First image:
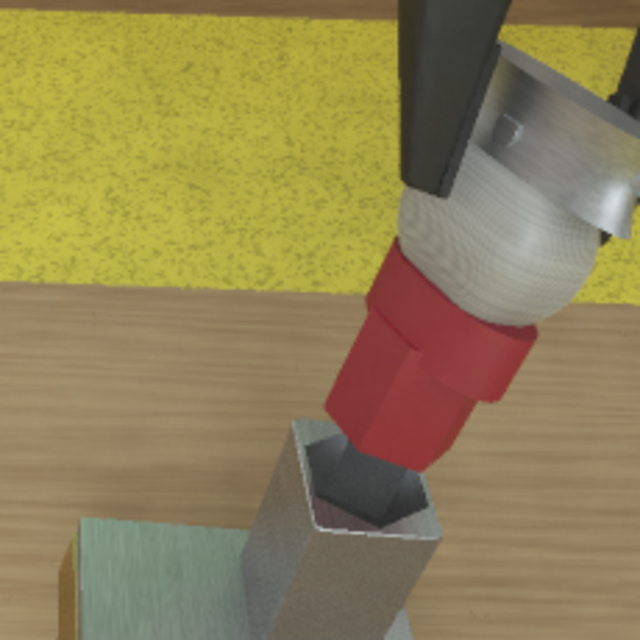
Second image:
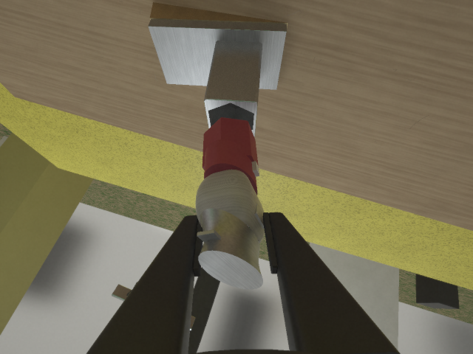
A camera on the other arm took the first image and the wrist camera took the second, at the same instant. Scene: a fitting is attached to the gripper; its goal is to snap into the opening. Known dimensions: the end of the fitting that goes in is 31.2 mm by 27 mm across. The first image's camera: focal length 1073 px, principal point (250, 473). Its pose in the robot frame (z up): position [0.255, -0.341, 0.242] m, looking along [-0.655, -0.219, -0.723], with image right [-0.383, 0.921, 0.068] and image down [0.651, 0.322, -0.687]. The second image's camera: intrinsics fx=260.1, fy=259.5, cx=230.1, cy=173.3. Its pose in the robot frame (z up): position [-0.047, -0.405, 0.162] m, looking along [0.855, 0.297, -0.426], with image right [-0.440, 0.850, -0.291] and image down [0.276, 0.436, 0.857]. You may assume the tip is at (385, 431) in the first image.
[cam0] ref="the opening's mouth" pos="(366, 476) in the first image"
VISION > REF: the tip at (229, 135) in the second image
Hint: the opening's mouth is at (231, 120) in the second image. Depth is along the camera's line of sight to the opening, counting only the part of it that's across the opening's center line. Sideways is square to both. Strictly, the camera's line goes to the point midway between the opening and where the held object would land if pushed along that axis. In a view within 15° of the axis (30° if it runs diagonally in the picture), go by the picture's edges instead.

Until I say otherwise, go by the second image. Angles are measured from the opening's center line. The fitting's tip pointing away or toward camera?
away
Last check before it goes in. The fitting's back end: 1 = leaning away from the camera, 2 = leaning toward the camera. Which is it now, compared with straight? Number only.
2
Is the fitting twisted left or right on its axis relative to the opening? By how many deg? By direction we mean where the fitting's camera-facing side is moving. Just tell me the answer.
left, 18°
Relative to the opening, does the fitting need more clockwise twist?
Yes.
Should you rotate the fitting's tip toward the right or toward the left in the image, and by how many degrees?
Toward the right, 7°
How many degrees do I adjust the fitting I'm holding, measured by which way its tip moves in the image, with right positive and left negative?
7°
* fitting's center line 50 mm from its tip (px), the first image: (490, 233)
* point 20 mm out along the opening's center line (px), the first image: (396, 414)
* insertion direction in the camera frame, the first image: [-0.25, 0.68, 0.69]
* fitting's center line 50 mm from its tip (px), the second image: (232, 208)
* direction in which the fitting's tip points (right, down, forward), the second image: [-0.03, -0.80, 0.60]
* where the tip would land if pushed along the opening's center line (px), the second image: (232, 118)
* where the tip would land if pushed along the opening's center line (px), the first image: (366, 469)
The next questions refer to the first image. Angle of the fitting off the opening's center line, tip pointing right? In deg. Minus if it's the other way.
-2
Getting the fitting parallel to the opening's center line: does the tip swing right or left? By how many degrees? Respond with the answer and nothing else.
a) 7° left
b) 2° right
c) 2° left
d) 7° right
b
